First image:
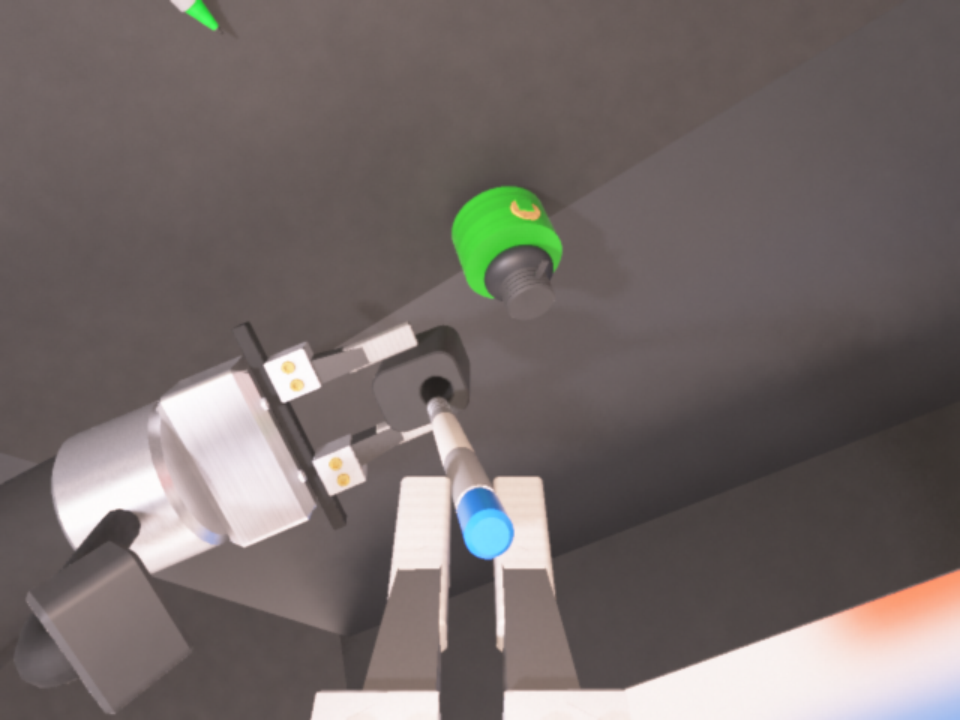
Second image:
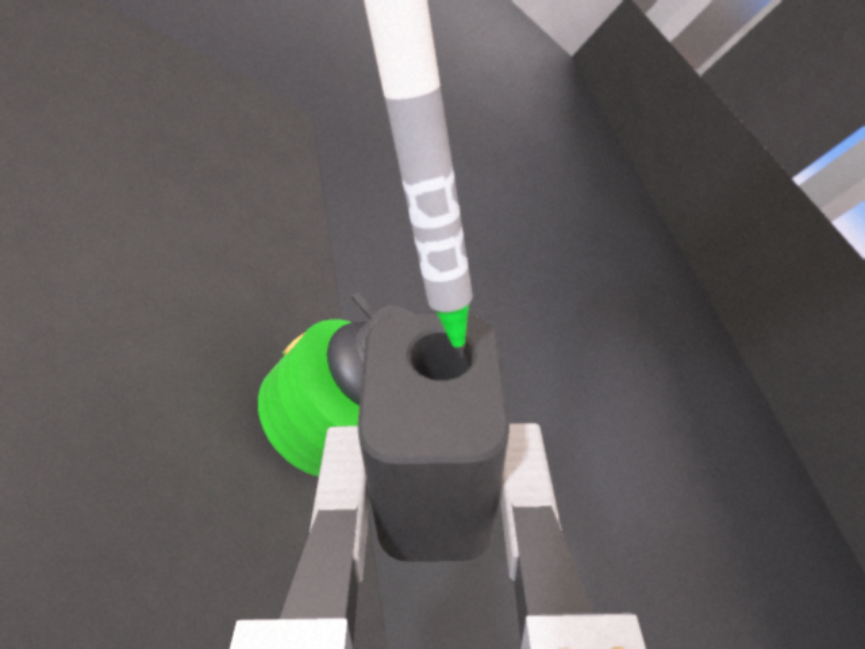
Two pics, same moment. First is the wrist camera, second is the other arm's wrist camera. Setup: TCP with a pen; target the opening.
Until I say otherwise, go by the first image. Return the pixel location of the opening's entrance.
(436,391)
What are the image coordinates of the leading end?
(436,402)
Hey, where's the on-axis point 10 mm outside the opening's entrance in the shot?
(435,400)
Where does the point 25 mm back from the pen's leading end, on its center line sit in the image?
(440,412)
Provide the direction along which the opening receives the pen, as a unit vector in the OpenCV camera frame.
[-0.01, -0.28, 0.96]
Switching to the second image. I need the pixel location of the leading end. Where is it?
(460,356)
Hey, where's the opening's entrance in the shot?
(441,353)
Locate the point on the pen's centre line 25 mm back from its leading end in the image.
(440,242)
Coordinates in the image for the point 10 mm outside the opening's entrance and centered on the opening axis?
(441,317)
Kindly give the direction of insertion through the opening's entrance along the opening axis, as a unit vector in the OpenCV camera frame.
[0.01, 0.69, 0.73]
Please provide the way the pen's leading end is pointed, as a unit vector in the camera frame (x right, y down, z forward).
[0.17, 0.80, 0.58]
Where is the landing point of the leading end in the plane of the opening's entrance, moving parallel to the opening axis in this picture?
(460,359)
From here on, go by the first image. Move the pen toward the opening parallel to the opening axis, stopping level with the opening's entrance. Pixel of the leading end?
(436,401)
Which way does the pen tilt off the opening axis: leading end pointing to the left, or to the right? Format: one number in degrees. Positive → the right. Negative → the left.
-4
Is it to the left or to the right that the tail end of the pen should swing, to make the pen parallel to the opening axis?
left
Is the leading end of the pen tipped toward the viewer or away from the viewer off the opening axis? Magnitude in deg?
away, 13 deg
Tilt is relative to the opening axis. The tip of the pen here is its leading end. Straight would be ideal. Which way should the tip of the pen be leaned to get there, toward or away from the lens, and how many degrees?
Toward the lens, 13°
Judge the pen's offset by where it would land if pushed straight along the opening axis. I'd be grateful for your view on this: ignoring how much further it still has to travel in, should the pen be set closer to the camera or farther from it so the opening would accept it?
closer
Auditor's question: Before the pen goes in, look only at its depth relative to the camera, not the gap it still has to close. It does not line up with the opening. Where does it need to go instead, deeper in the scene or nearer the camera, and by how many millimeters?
Nearer the camera, 4.1 mm
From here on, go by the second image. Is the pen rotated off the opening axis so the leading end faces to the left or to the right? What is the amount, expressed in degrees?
right, 9 deg
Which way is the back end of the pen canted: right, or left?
It's canted left.
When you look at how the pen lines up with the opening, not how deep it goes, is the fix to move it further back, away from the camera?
Yes
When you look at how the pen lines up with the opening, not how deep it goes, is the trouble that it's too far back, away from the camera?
No
